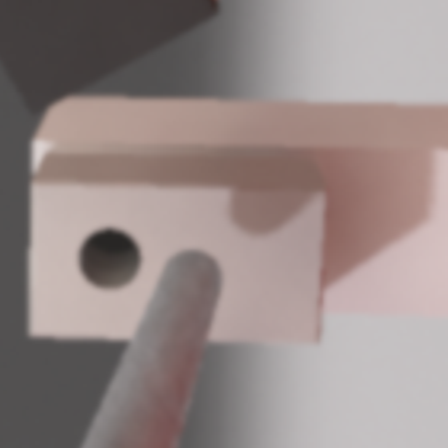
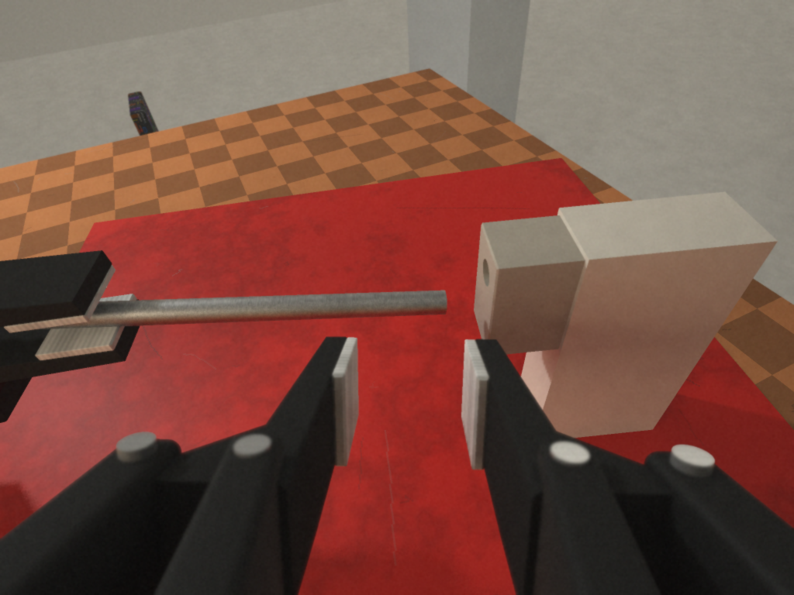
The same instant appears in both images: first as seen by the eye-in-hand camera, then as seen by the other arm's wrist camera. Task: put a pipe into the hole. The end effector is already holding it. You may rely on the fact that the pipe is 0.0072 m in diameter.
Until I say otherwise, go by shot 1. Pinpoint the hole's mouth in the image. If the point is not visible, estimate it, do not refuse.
(109, 259)
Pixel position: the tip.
(192, 279)
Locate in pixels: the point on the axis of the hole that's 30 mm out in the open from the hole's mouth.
(100, 319)
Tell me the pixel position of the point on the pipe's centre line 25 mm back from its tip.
(172, 333)
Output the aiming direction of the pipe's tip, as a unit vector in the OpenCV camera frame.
[0.19, -0.24, 0.95]
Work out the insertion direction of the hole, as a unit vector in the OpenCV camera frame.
[0.09, -0.25, 0.96]
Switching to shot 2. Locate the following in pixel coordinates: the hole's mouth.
(486, 272)
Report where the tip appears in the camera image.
(444, 302)
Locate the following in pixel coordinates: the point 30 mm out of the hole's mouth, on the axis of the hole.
(380, 283)
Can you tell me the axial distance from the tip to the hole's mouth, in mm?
12
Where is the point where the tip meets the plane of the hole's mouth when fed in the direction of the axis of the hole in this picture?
(483, 298)
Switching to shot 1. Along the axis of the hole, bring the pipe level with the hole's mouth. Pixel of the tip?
(190, 258)
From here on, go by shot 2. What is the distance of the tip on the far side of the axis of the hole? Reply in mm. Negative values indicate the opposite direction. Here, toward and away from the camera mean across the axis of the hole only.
+7
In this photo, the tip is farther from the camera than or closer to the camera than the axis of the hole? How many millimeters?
7 mm farther
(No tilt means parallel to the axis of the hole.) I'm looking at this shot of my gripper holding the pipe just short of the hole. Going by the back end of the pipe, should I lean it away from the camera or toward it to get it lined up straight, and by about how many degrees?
Away from the camera, 3.9°
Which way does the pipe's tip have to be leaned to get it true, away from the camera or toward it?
Toward
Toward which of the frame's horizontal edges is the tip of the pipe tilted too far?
Toward the bottom edge
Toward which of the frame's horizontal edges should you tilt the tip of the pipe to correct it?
Toward the top edge
